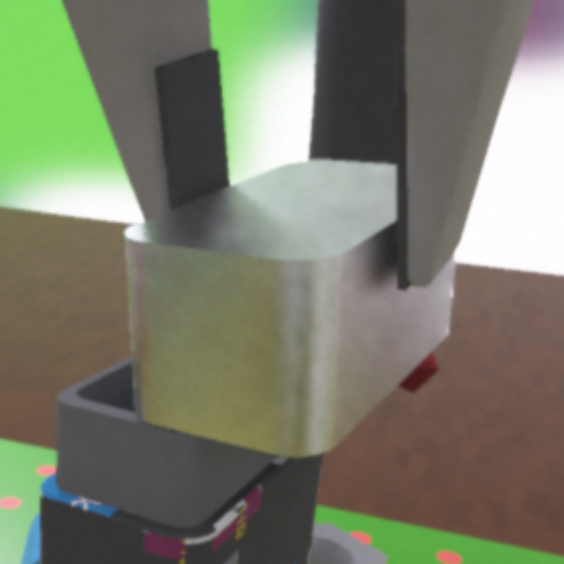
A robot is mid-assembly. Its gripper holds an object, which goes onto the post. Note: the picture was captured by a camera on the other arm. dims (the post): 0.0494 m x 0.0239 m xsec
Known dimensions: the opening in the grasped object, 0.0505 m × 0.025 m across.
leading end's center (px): (303,367)
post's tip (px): (201,369)
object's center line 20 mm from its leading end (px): (307,235)
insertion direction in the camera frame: [-0.04, 0.92, 0.38]
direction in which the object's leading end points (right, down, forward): [0.05, 0.90, 0.43]
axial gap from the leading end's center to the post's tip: 3.2 mm
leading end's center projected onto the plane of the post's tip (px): (300,387)
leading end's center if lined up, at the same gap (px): (203,349)
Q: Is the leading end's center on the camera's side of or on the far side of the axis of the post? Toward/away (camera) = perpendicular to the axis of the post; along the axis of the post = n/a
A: camera's side
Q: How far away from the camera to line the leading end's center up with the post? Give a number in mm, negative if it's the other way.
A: 4.3
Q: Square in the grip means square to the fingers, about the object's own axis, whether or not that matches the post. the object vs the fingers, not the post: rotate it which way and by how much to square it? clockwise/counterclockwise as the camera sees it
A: counterclockwise, 4°
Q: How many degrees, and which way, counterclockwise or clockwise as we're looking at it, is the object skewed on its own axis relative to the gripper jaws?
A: 4 degrees clockwise
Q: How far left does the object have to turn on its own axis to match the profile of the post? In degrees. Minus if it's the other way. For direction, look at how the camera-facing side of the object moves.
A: -4
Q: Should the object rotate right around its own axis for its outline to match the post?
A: yes
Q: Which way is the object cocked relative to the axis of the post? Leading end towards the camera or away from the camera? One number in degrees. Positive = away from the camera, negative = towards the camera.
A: 4
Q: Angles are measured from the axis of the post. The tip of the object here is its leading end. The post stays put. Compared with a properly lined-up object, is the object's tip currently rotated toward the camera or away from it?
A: The tip is rotated 4° away from the camera.
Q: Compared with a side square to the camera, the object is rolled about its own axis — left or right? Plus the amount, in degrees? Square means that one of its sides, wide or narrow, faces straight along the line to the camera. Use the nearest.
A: left, 25°
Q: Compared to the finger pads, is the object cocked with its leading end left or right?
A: left
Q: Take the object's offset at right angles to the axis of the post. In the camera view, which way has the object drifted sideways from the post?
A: To the right
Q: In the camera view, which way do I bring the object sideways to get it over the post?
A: To the left
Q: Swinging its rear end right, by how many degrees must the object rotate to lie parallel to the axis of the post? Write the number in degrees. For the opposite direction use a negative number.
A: 5
